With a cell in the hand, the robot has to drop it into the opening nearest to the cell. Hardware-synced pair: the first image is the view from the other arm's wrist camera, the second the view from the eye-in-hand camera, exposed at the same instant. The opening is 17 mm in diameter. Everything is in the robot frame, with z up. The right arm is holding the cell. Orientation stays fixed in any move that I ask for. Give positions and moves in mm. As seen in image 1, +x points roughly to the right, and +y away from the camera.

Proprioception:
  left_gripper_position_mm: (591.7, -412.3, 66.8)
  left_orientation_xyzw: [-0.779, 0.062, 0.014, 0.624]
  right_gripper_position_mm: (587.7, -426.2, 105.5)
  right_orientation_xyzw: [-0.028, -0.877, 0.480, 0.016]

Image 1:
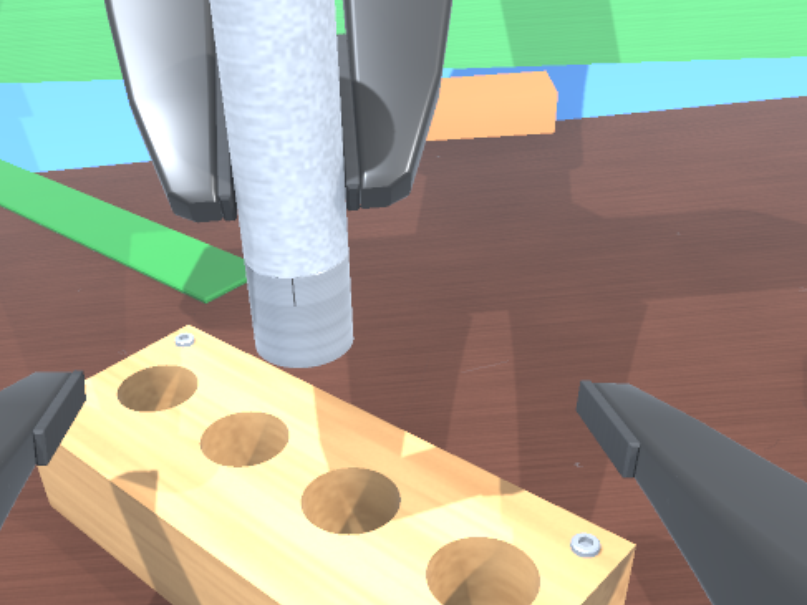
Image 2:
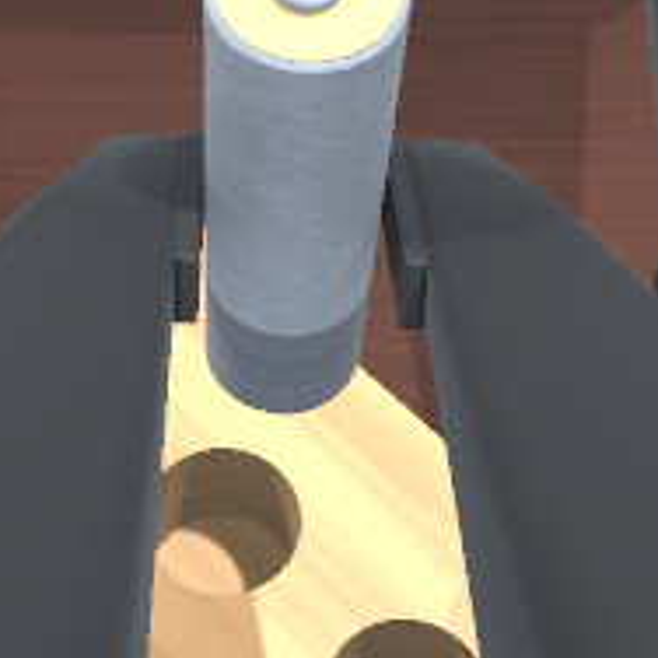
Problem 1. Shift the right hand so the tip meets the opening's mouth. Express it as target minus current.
(5.3, 2.1, -33.4)
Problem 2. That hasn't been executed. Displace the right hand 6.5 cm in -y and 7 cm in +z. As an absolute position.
(587.7, -491.2, 175.5)
